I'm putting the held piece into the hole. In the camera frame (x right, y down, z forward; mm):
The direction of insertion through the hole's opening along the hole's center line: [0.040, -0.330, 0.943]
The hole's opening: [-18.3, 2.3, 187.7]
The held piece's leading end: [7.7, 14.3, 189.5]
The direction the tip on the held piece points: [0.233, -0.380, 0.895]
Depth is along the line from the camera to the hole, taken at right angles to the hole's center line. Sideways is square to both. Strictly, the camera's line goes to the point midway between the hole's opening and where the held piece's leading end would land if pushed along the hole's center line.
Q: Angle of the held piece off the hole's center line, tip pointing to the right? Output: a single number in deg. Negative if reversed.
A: +10.4
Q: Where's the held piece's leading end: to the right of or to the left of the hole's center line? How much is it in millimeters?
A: Right, 28 mm
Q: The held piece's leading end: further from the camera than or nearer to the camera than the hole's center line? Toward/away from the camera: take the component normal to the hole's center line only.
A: Further
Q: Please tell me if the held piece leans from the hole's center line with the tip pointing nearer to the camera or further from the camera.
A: Nearer
